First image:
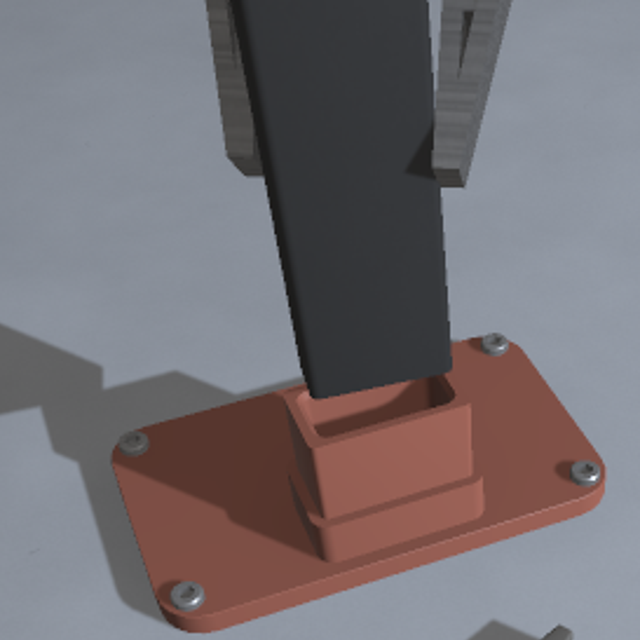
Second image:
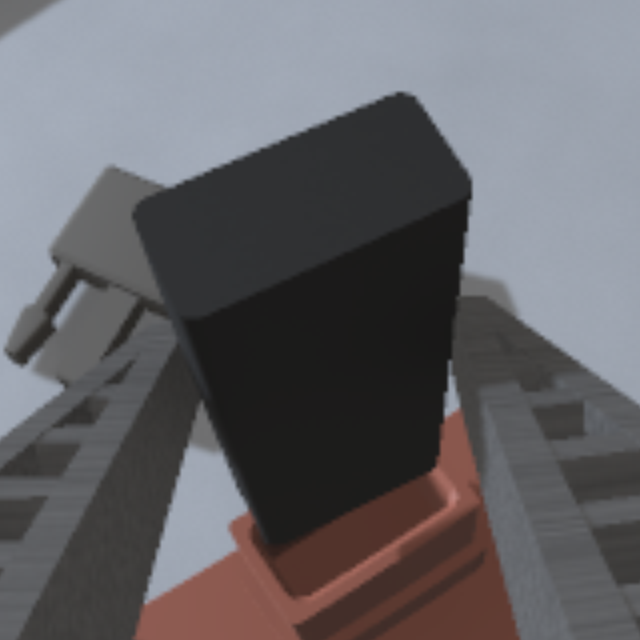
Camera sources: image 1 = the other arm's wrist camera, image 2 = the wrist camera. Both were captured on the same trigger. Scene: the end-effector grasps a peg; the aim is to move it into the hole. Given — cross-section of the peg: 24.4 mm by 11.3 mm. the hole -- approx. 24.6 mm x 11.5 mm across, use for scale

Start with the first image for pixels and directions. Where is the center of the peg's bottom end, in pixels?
[376, 367]
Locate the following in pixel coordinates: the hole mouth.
[376, 397]
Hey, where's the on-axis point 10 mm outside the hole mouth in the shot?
[370, 349]
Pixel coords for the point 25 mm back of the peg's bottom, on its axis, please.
[357, 225]
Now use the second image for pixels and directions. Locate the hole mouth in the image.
[353, 515]
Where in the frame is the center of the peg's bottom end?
[336, 470]
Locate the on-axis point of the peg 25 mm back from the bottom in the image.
[326, 397]
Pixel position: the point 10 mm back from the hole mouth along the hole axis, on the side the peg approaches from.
[349, 491]
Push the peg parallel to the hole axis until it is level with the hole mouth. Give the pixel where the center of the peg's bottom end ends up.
[341, 494]
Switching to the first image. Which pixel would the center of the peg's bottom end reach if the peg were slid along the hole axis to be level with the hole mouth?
[380, 409]
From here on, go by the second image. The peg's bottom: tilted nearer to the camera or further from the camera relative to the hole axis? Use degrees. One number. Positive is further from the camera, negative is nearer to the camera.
2
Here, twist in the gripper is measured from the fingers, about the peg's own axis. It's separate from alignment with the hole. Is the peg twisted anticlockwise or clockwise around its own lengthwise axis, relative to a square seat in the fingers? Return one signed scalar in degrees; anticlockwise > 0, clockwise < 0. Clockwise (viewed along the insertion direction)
23
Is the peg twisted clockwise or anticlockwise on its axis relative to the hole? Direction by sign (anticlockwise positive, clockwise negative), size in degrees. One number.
-6
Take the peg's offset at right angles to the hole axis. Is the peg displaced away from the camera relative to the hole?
Yes
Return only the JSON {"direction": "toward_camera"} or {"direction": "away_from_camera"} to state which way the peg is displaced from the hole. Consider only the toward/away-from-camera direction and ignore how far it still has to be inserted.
{"direction": "away_from_camera"}
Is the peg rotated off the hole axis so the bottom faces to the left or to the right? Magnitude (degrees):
Left, 1°
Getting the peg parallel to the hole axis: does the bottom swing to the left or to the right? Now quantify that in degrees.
Right, 1°
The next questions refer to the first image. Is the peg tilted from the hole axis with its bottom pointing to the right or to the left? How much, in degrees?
Right, 1°
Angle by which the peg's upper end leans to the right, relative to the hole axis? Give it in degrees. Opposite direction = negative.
-1
